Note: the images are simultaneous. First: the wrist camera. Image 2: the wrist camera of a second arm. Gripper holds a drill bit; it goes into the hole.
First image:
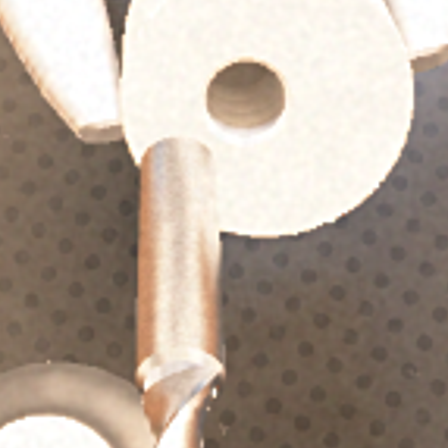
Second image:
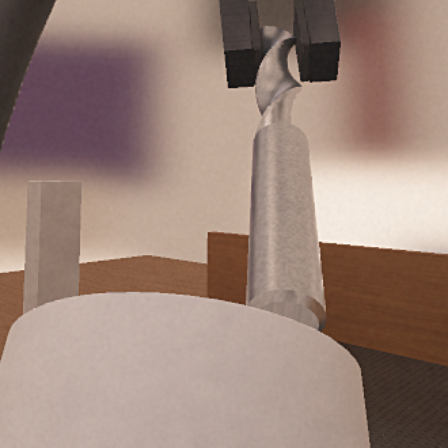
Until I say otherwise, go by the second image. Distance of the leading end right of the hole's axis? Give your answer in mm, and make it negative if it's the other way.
9.9
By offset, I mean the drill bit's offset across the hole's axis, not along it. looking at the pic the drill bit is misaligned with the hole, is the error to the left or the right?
to the right
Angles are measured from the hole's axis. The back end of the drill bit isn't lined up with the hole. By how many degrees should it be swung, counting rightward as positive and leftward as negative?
-2°
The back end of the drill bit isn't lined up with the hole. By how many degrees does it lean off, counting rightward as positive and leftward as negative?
+2°
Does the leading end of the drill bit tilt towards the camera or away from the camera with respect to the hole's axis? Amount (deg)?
towards, 17 degrees
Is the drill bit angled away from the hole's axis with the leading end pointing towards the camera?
yes
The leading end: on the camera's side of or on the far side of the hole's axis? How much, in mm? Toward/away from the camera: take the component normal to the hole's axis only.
far side, 5.1 mm
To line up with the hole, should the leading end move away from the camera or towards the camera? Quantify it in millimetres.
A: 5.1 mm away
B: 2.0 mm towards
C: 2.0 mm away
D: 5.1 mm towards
D
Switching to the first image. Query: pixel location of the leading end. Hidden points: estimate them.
[178, 162]
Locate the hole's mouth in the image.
[245, 101]
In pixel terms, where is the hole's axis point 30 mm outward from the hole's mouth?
[258, 180]
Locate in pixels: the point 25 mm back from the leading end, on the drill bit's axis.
[179, 287]
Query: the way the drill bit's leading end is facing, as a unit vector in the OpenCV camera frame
[0.01, -0.57, 0.82]
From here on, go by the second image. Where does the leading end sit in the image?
[285, 323]
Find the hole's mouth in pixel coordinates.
[203, 367]
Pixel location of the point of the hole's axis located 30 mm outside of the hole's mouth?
[214, 161]
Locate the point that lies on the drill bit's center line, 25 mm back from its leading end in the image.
[281, 199]
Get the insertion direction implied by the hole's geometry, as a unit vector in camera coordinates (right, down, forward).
[-0.12, 0.75, -0.65]
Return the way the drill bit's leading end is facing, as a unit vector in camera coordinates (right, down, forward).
[-0.18, 0.53, -0.83]
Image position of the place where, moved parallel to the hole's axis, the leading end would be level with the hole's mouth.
[288, 388]
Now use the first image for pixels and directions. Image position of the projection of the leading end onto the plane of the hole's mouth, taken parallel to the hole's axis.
[177, 142]
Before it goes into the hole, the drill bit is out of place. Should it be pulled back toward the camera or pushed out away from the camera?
Pulled back
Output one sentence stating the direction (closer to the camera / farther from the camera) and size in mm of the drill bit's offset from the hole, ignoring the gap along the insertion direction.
The drill bit is 5.0 mm farther from the camera.
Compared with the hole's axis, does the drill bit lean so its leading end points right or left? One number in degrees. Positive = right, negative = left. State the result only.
2
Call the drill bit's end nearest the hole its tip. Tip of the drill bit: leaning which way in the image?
Right
